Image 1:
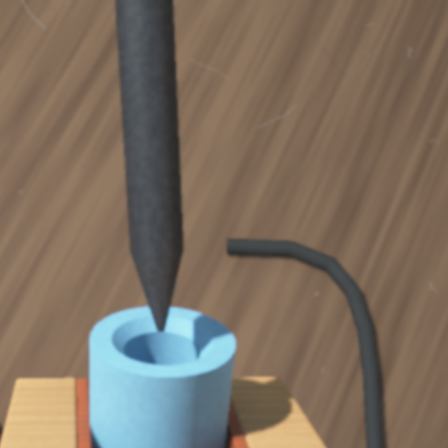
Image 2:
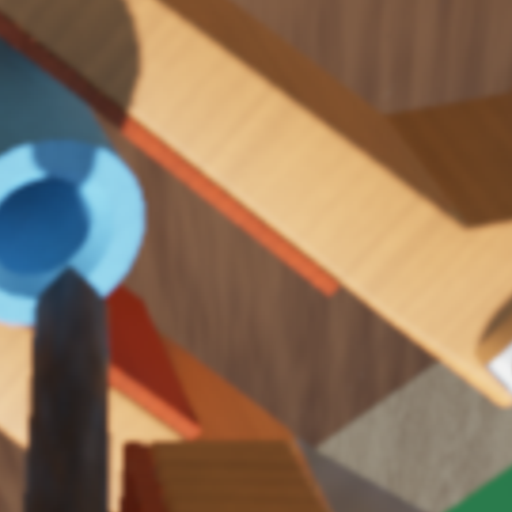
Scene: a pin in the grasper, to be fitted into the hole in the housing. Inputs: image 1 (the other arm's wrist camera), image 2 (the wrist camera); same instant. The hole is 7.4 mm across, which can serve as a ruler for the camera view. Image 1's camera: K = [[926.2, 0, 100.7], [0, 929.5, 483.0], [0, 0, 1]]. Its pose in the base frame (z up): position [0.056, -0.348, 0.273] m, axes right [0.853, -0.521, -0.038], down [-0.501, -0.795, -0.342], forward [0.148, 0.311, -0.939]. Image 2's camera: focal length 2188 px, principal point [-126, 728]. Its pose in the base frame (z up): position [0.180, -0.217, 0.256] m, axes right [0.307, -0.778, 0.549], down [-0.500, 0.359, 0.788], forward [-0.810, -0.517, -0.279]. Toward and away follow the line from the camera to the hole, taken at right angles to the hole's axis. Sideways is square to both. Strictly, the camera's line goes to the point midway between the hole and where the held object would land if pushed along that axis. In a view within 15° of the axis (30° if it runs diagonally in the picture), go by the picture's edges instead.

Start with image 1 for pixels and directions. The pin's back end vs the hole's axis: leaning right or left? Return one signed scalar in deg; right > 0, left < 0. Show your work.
Tip at [161, 331]
20 mm back along its center line: [148, 95]
If it were straight, that would be at [173, 102]
The difference has a component of 26.2 px left
At about 12.25 px/mm, that's 26.2 / 12.25 = 2.1 mm
Its back end leans asin(2.1 / 20) = 6° that way, so its tip points right
Final answer: -6
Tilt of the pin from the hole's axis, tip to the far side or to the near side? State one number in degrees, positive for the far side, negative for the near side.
-18
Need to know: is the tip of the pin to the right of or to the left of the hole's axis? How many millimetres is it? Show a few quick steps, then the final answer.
Tip at [161, 331], hole at [162, 339]
Gap along the axis ≈ 2.0 mm
Pushed straight in, it lands at [160, 350]
Its miss has a component of 1.8 px left
Scale that way ≈ 10.66 px/mm
Offset = 1.8 / 10.66 = 0.2 mm
Final answer: Left, 0.2 mm
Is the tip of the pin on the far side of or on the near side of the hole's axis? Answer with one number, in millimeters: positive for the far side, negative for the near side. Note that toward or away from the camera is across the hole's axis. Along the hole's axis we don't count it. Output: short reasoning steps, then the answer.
Image 1: tip at [161, 331], hole at [162, 339]
Image 2: tip at [70, 270], hole at [44, 235]
Let g be the gap along the axis, d the offset away from image 1's camera, and s the offset to the right in image 1
s ≈ -0.2 mm
In image 1 it looks 0.8 mm out along the axis: 0.88 g + 0.47 d = 0.8
In image 2 it looks 2.9 mm out along the axis: 0.56 g - 0.79 d - 0.24 s = 2.9
Solving: g = 2.1 mm, d = -2.2 mm
Final answer: -2.2
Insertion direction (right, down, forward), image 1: [-0.01, 0.80, 0.60]
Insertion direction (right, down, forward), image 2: [-0.22, -0.66, 0.72]
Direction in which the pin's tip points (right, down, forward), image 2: [0.08, -0.56, 0.82]
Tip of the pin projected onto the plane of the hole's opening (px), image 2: [62, 254]
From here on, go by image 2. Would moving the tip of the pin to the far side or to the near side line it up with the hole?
Near side
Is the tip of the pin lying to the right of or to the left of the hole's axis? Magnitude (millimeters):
Right, 0.4 mm
